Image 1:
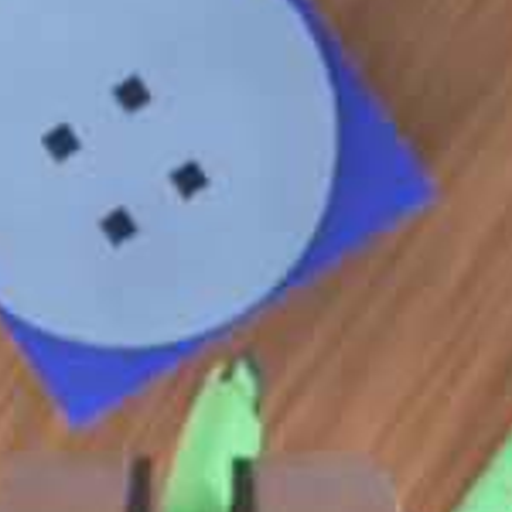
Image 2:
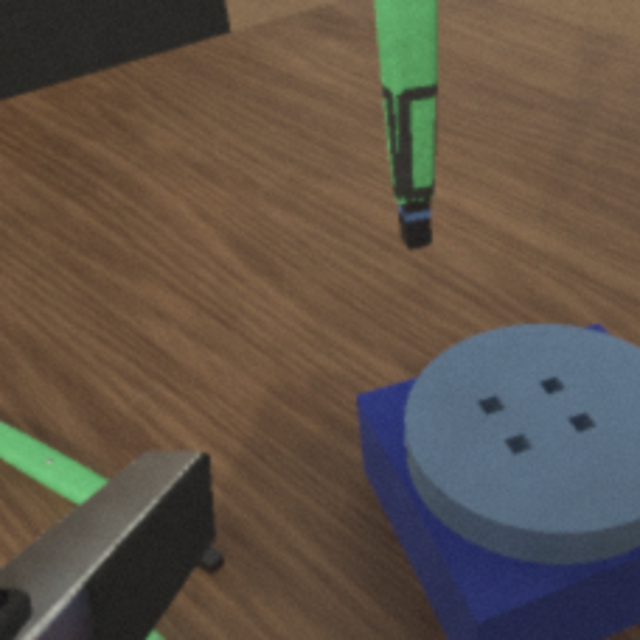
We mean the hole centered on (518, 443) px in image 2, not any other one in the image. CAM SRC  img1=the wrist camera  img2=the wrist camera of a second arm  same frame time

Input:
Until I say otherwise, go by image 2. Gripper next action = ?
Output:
Roll the gripped insert 4° counterclockwise, as seen from its back end. Move the gripped insert 16.4 mm right and 6.5 mm to the far side. Then guide it straight in.

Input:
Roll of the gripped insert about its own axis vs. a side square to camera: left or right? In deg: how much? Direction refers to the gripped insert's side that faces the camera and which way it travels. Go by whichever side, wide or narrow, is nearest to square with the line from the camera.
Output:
Unclear from this view: probably between 10° right and 56° right. I'd look again from closer, or from another side.
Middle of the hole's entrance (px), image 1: [189, 179]
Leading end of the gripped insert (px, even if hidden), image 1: [240, 367]
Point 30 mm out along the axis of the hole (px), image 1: [169, 205]
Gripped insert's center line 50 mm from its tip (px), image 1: [209, 491]
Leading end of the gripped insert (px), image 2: [415, 243]
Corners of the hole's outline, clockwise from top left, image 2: [503, 439], [523, 433], [533, 447], [513, 454]
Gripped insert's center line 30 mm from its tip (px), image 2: [407, 25]
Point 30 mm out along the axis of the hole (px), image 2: [526, 311]
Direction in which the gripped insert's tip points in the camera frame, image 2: [-0.01, 0.77, 0.64]
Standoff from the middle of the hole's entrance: 46.7 mm
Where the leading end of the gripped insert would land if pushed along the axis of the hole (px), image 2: [424, 469]
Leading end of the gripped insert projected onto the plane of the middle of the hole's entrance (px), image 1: [257, 297]
